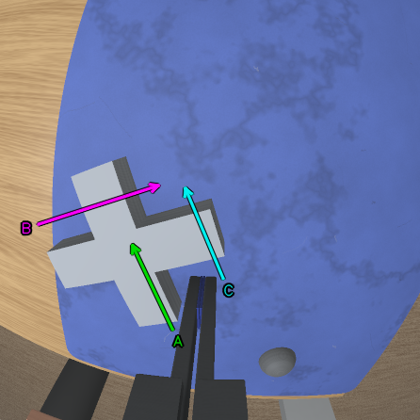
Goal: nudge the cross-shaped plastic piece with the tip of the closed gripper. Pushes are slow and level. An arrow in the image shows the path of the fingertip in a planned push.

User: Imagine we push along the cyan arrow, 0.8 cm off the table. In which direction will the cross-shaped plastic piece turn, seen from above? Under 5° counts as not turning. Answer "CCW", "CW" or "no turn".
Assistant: CCW
